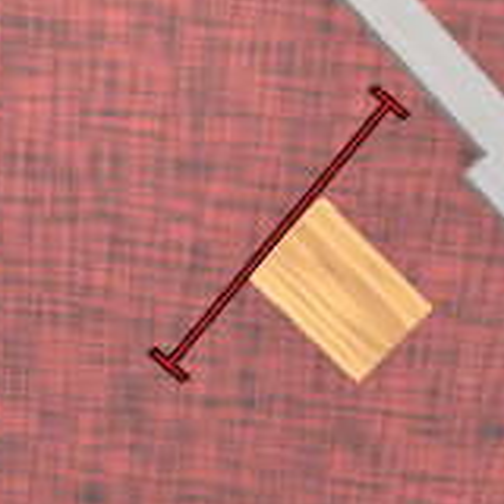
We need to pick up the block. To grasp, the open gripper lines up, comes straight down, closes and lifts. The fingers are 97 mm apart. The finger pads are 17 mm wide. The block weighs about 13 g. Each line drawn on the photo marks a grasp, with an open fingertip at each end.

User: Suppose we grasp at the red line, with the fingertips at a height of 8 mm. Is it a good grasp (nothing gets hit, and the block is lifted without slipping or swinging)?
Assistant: Yes.
